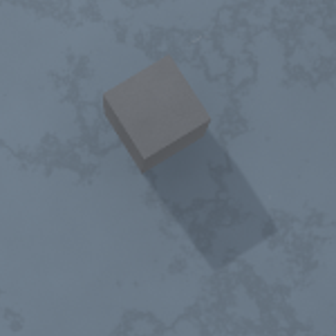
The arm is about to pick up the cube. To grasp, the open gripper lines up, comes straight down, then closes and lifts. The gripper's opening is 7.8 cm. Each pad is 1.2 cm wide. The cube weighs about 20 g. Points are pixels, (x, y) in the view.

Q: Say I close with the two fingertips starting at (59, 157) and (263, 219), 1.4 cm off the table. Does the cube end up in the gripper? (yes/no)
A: no
